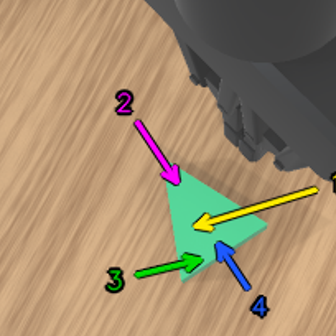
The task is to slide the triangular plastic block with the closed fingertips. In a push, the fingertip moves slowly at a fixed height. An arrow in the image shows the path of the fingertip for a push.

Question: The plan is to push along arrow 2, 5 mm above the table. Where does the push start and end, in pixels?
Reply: From [137, 122] to [176, 181]

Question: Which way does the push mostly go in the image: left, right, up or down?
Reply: down

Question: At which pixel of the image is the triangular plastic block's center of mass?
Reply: [204, 222]

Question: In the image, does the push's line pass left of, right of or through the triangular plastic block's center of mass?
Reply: Through it

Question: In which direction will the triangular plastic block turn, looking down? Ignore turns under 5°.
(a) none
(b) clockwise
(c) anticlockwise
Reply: a
